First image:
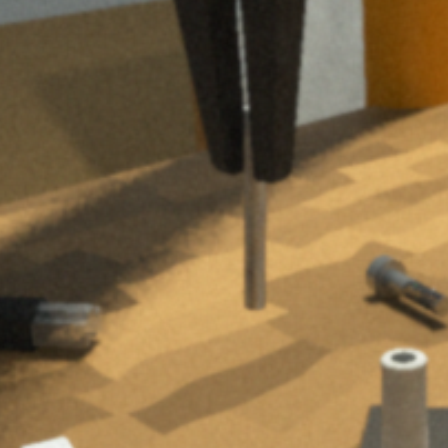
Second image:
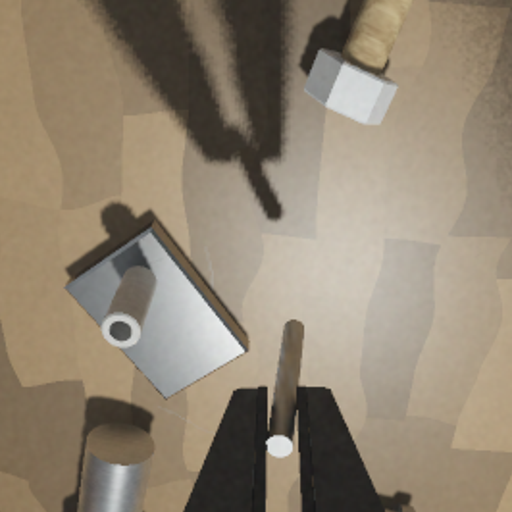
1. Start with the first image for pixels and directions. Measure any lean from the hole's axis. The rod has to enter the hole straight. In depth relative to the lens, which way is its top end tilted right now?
Toward the lens
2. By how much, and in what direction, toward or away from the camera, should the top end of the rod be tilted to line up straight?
3° away from the camera
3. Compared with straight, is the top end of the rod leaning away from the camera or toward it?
Toward
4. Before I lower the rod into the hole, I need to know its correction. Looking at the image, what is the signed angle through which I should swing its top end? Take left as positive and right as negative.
4°
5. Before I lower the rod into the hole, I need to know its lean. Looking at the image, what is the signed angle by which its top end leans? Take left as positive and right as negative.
-4°
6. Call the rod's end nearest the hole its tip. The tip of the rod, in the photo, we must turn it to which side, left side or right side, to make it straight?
right
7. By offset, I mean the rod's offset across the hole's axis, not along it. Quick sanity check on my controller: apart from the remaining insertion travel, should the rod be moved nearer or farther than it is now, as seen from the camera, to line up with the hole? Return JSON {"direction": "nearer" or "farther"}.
{"direction": "nearer"}
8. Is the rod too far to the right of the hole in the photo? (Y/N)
N
